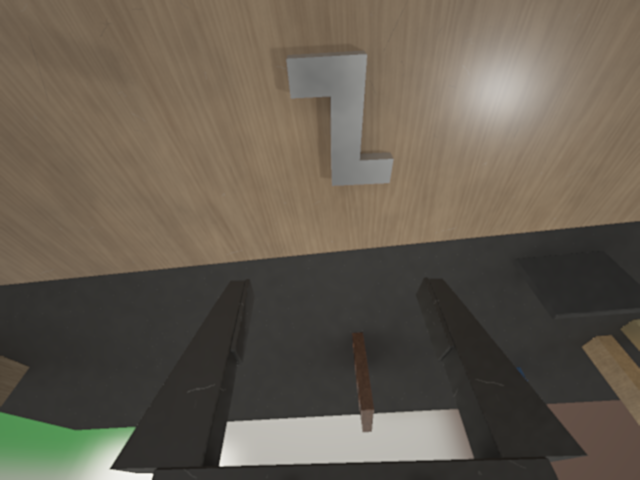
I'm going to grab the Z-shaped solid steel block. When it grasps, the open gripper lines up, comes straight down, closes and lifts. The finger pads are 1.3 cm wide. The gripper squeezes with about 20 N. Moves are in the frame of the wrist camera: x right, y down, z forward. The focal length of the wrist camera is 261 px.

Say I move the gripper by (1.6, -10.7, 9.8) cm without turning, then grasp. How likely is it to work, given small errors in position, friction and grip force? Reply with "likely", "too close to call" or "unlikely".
too close to call

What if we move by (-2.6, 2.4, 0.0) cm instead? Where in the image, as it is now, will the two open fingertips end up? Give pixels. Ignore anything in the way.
(191, 345) and (359, 342)

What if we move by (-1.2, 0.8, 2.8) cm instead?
(244, 292) and (377, 290)

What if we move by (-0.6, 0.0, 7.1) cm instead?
(270, 269) and (372, 268)

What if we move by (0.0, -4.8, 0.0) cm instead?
(252, 174) and (419, 174)
